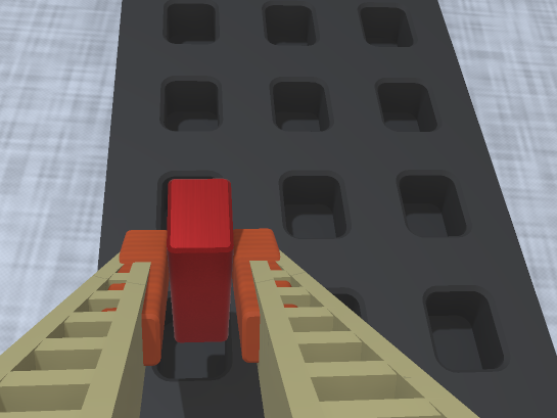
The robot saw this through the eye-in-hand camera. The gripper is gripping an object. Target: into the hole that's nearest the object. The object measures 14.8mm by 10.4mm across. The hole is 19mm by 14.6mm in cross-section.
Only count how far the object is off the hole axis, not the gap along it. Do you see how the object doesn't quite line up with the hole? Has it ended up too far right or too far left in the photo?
It's ended up too far right.
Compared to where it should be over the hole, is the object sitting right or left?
right
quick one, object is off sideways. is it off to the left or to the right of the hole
to the right
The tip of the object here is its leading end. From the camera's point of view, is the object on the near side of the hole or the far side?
The far side.
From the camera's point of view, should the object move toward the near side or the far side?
Toward the near side.
